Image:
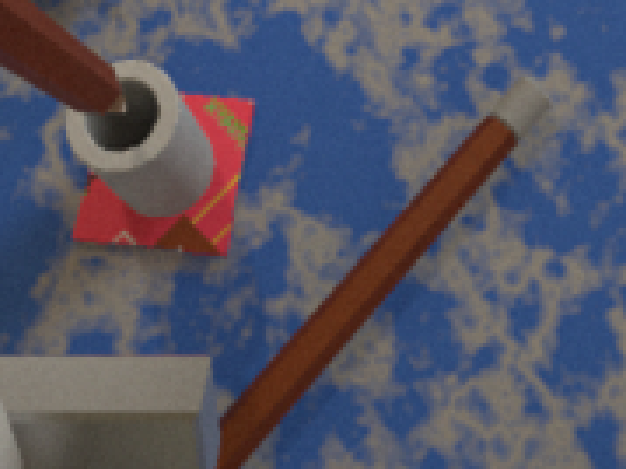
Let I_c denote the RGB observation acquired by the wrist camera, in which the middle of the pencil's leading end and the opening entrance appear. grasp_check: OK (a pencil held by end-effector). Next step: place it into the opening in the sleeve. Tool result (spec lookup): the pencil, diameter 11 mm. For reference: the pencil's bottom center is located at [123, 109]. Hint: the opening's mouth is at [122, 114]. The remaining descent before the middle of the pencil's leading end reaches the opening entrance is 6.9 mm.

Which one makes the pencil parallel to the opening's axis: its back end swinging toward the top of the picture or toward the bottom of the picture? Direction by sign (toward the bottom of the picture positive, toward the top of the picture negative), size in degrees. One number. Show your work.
Bottom at [123, 109]
50 mm back along its center line: [47, 56]
If it were straight, that would be at [60, 31]
The difference has a component of 25.0 px toward the bottom of the picture
At about 5.4 px/mm, that's 25.0 / 5.4 = 4.6 mm
Its back end leans asin(4.6 / 50) = 5° that way, so its bottom points toward the top of the picture
Answer: -5

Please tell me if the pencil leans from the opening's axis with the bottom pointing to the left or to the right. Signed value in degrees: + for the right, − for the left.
+2
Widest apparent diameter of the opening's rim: 78 px
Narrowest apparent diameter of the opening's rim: 67 px
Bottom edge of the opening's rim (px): [116, 151]
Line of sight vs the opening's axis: 21°
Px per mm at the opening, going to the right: 4.4
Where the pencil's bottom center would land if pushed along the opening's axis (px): [131, 118]
